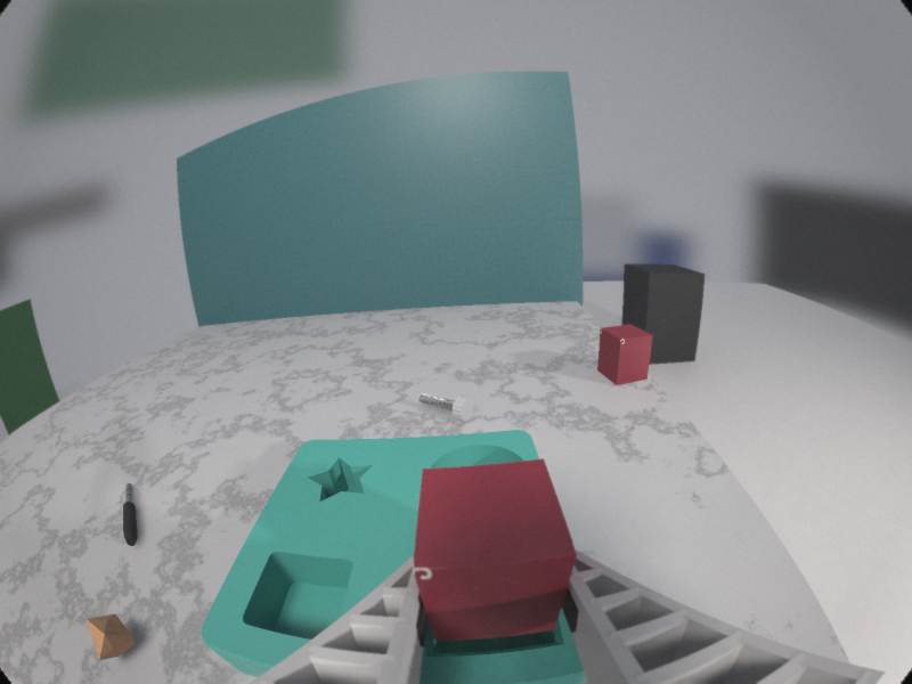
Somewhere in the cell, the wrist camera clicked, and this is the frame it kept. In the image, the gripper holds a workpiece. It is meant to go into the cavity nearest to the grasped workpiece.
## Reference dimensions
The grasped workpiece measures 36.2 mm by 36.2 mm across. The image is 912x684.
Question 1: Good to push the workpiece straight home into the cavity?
Yes. It's lined up and straight, so push it straight in.

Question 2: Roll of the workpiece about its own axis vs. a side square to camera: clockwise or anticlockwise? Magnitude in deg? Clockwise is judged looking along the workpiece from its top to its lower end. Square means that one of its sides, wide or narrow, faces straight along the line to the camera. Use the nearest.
4 degrees anticlockwise
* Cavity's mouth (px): [490, 599]
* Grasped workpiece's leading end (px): [491, 591]
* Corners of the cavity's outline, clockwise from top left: [435, 560], [537, 552], [556, 640], [432, 651]
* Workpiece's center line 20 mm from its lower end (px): [490, 560]

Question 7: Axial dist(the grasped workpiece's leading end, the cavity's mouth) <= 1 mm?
No
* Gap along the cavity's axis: 5.7 mm
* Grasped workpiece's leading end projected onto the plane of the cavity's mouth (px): [491, 599]
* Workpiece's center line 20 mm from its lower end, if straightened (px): [490, 560]
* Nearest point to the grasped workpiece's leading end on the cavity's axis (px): [490, 592]
